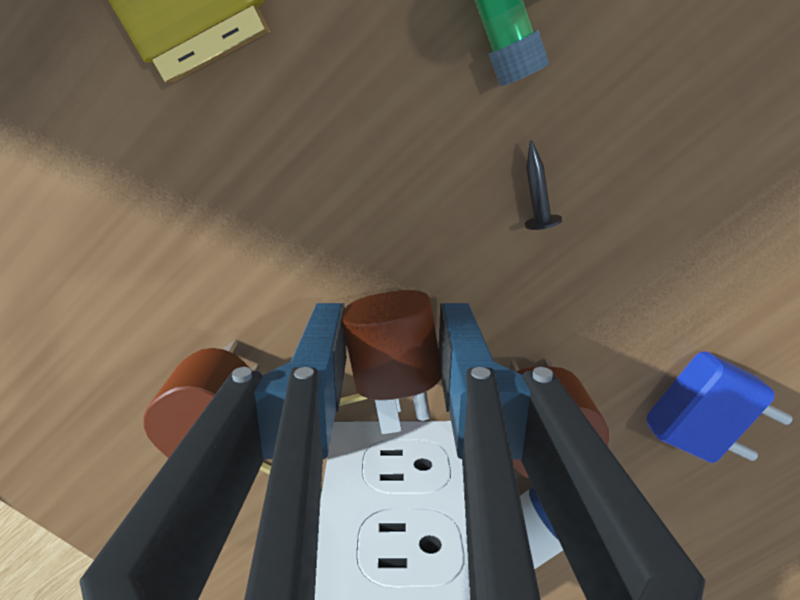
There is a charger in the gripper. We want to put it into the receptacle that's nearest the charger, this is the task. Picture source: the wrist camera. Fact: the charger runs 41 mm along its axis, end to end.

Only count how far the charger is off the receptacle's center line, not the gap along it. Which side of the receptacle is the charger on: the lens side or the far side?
the far side
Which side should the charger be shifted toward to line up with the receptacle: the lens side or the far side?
the lens side
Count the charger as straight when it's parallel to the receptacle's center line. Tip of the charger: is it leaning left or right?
Right.
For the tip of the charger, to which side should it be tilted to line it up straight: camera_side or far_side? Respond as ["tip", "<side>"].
["tip", "far_side"]
